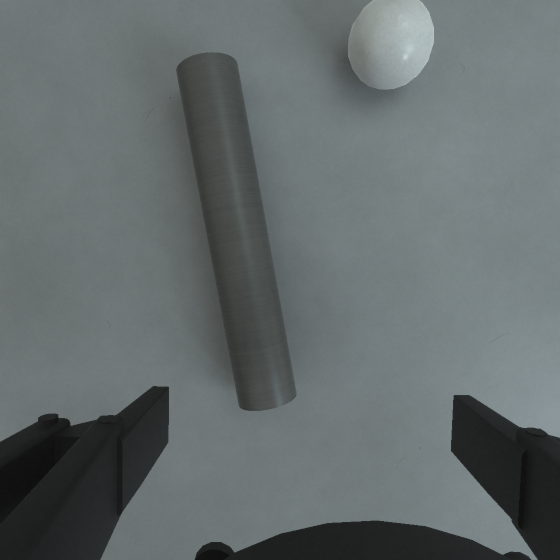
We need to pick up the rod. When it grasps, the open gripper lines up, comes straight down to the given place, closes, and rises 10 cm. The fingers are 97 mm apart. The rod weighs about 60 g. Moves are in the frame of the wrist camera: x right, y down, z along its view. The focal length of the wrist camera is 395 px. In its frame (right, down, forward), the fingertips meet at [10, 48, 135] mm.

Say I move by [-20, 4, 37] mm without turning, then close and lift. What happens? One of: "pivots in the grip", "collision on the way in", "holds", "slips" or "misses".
holds
